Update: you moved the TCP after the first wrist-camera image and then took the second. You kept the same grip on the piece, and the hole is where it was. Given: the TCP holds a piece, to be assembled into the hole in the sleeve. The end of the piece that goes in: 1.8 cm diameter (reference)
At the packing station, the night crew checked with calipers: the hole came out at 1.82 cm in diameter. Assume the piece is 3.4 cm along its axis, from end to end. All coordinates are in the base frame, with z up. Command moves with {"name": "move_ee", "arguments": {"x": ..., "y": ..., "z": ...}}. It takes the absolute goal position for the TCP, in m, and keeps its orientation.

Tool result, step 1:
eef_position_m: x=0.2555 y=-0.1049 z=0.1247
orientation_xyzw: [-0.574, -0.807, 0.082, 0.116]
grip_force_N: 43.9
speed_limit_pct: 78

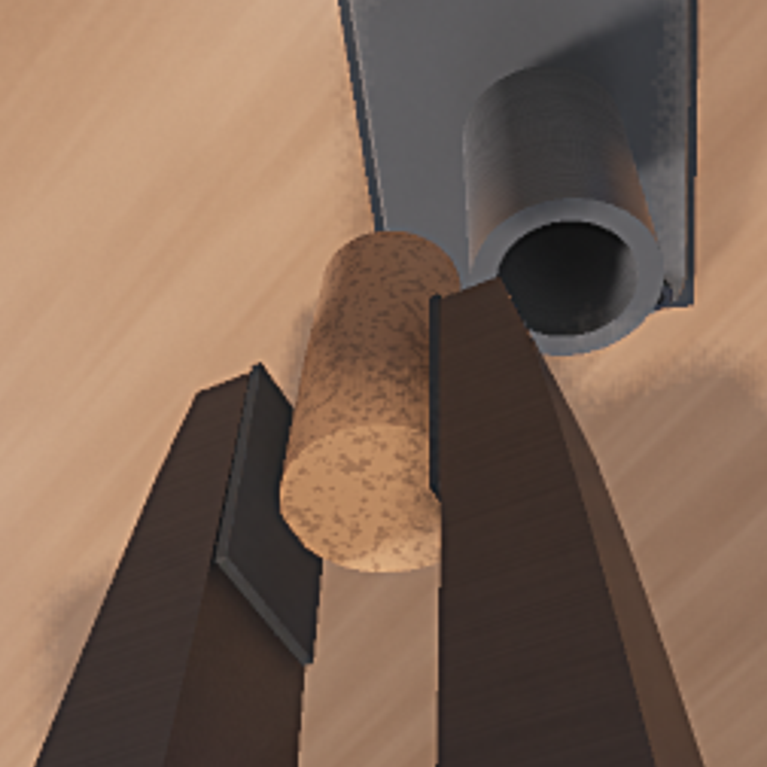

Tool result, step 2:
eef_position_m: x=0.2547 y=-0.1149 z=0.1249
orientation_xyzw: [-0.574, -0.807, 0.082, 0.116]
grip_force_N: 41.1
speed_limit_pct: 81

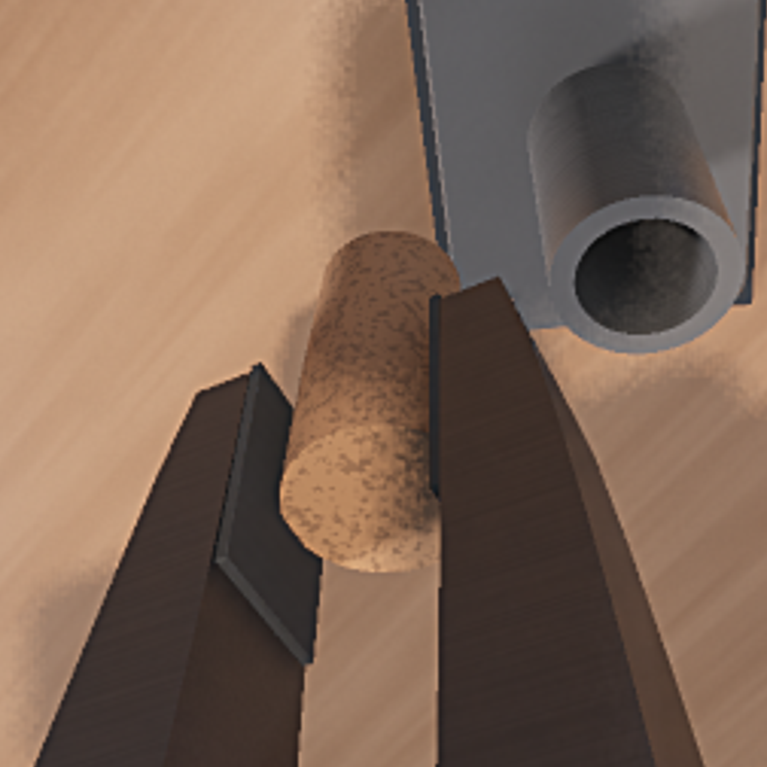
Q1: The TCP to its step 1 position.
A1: {"name": "move_ee", "arguments": {"x": 0.2555, "y": -0.1049, "z": 0.1247}}

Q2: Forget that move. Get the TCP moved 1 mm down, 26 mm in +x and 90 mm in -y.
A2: {"name": "move_ee", "arguments": {"x": 0.2807, "y": -0.2049, "z": 0.1239}}
